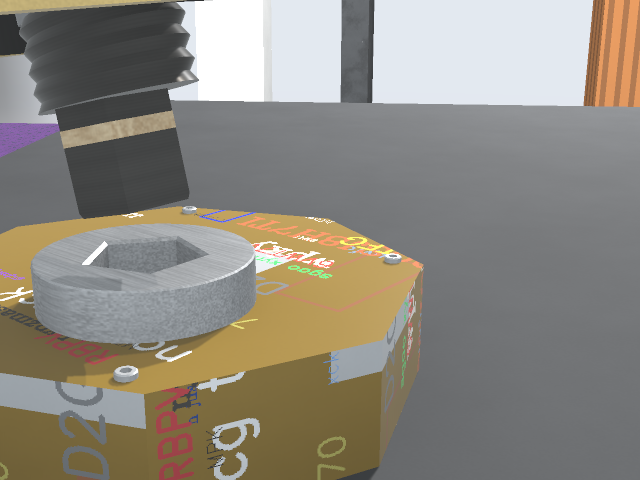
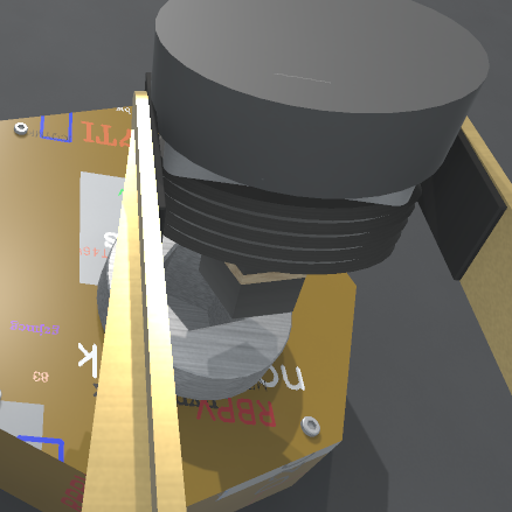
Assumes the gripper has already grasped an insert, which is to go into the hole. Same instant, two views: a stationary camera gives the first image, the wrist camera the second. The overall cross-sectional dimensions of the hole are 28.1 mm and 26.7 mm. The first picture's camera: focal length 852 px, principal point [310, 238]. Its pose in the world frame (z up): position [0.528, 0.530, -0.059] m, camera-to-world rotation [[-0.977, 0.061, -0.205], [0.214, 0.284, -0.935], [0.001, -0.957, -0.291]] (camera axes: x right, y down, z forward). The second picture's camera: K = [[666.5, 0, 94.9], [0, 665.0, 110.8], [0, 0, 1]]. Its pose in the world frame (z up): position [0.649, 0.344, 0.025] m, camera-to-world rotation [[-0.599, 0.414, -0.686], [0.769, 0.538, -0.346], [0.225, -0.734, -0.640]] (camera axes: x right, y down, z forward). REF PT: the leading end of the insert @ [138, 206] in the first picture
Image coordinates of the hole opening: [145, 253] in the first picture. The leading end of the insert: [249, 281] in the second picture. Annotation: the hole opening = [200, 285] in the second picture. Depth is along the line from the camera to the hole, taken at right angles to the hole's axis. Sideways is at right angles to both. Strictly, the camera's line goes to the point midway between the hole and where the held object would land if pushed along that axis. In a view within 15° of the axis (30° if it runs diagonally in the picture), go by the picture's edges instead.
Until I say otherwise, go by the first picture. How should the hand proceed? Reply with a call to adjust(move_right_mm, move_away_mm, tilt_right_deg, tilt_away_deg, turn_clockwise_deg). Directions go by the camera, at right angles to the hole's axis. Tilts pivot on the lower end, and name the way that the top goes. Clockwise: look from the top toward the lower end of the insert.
adjust(1.0, 10.2, 9, -10, -11)
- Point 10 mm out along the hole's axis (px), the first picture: [143, 213]
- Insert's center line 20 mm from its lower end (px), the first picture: [119, 119]
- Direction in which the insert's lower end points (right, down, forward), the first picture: [0.18, 0.97, 0.16]
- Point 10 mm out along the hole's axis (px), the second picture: [212, 264]
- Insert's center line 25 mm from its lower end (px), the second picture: [265, 220]
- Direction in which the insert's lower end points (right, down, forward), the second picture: [0.00, 0.74, 0.67]
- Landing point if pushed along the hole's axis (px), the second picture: [229, 311]
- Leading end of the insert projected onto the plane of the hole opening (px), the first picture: [142, 266]
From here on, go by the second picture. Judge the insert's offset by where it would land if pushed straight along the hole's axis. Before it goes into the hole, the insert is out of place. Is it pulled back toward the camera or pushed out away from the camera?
Pulled back
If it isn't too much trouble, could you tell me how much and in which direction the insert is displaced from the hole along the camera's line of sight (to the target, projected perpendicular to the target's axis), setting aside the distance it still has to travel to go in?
2.0 mm toward the camera
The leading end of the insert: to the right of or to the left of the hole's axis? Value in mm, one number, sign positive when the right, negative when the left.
10.0
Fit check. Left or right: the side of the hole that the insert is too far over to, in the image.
Right
